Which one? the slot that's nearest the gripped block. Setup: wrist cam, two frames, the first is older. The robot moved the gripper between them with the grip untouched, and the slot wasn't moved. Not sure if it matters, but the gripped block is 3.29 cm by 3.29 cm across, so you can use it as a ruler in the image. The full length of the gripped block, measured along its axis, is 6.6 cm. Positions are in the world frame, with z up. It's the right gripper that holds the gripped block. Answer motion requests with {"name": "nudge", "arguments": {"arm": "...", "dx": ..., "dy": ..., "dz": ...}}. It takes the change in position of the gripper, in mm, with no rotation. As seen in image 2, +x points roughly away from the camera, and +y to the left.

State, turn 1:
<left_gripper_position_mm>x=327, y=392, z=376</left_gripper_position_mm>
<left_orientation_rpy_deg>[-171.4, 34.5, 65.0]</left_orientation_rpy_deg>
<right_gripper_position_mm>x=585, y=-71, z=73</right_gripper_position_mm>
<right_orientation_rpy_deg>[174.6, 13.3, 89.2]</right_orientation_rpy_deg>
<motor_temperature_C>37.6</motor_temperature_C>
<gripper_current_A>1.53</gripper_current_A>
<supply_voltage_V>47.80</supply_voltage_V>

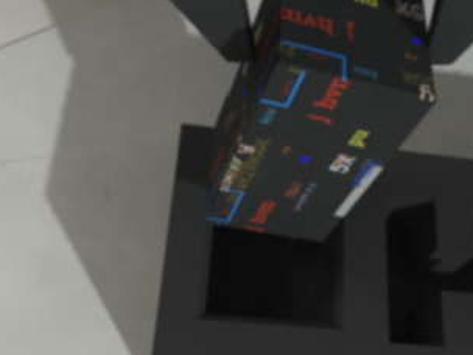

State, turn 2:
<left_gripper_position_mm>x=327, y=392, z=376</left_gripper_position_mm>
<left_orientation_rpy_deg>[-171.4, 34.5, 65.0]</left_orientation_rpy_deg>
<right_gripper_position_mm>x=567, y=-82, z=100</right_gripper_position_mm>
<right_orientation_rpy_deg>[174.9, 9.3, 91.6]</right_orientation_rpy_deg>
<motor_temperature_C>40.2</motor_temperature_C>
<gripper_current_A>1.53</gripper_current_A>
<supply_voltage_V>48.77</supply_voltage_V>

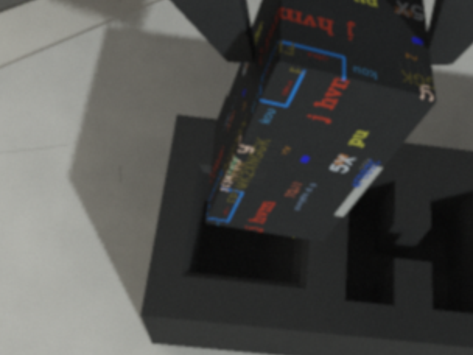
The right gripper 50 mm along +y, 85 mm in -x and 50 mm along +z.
{"name": "nudge", "arguments": {"arm": "right", "dx": -85, "dy": 50, "dz": 50}}

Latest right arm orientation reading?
[174.9, 9.3, 91.6]

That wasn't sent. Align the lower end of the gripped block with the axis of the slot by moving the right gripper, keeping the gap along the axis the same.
{"name": "nudge", "arguments": {"arm": "right", "dx": 1, "dy": 3, "dz": 0}}
